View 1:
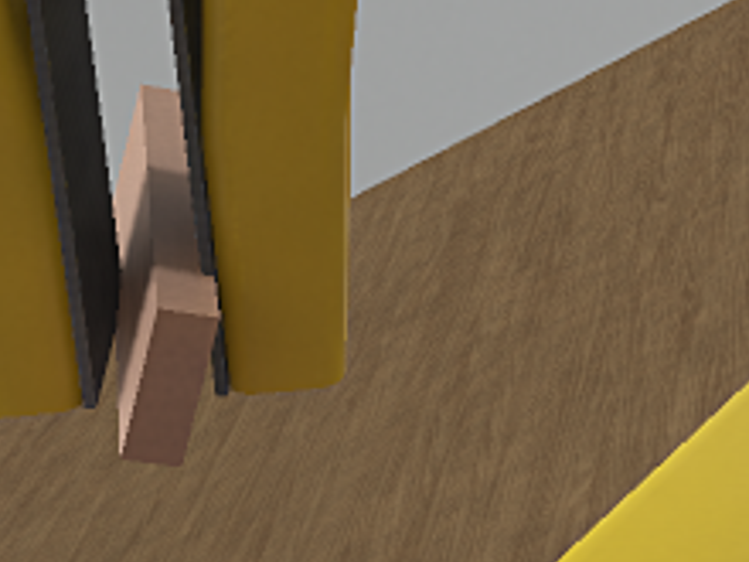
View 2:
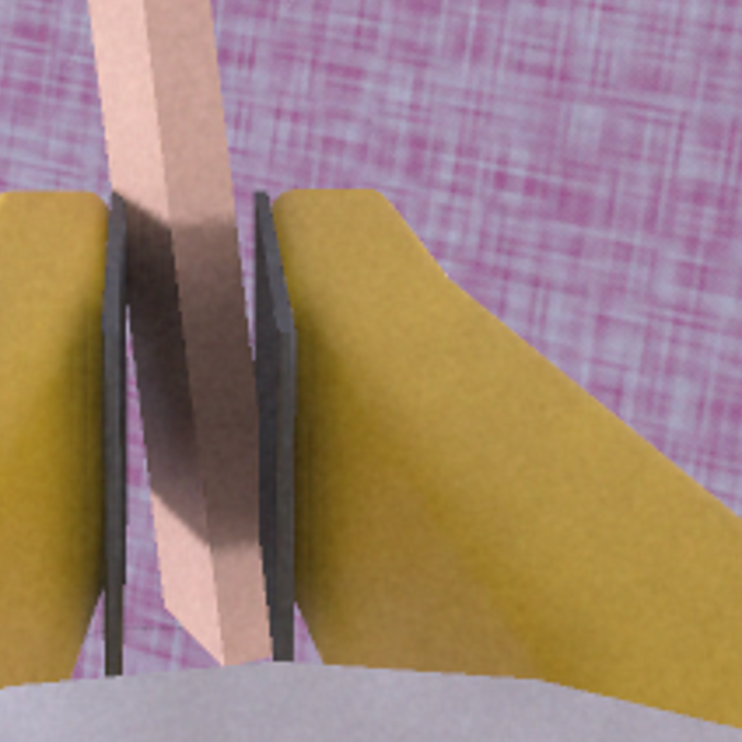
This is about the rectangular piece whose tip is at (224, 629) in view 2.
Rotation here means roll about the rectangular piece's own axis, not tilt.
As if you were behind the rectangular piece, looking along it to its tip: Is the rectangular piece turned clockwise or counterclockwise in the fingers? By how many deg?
18.4 deg counterclockwise
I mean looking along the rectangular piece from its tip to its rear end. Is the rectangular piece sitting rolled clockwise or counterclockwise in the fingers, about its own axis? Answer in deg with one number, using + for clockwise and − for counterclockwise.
18.4
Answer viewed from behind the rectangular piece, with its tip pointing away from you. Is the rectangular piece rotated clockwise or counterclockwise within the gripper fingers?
counterclockwise
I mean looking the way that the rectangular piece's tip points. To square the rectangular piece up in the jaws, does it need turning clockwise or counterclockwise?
clockwise
